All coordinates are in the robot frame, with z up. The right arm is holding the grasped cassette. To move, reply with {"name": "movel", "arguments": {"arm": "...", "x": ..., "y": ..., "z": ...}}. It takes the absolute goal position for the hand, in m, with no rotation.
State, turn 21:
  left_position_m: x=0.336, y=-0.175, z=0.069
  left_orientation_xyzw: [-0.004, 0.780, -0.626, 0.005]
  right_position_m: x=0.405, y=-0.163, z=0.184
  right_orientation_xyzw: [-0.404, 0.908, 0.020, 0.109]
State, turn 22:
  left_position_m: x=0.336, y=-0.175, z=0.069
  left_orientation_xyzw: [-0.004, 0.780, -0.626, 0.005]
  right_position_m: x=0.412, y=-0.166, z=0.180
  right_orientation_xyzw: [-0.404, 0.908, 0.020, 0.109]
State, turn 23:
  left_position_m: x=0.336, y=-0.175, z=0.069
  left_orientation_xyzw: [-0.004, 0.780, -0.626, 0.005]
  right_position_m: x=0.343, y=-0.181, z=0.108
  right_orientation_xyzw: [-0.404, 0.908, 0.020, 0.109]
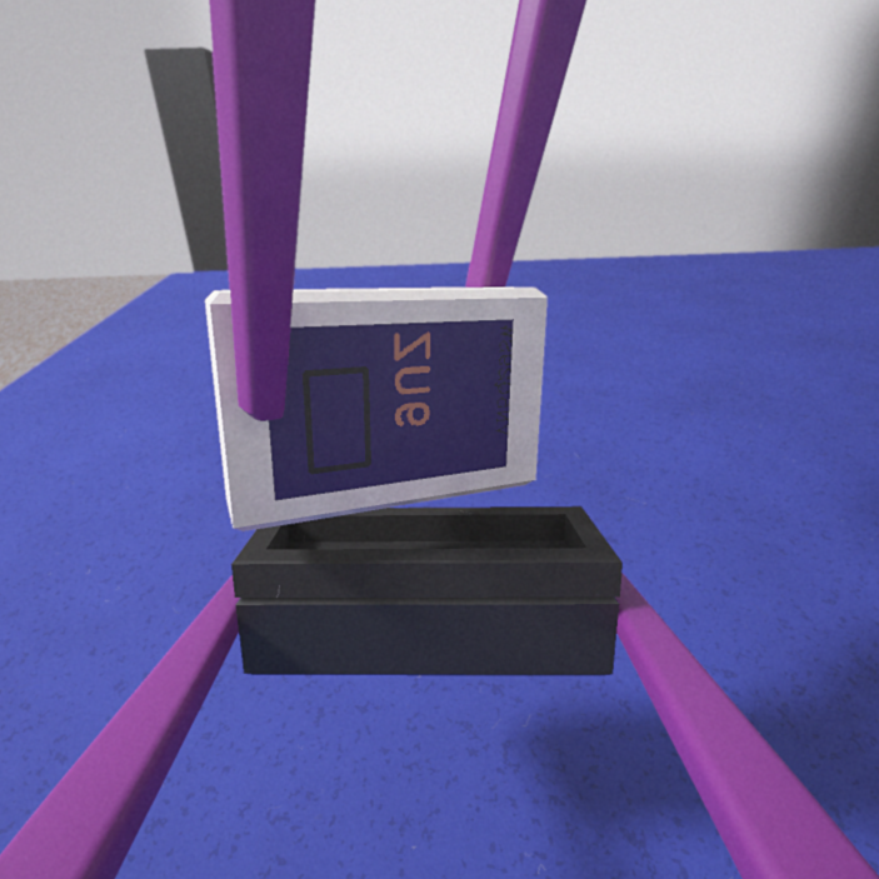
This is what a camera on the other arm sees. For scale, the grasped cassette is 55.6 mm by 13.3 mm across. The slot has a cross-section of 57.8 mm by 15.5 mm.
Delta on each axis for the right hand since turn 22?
x=-0.069, y=-0.015, z=-0.072
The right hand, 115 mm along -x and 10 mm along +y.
{"name": "movel", "arguments": {"arm": "right", "x": 0.228, "y": -0.171, "z": 0.108}}
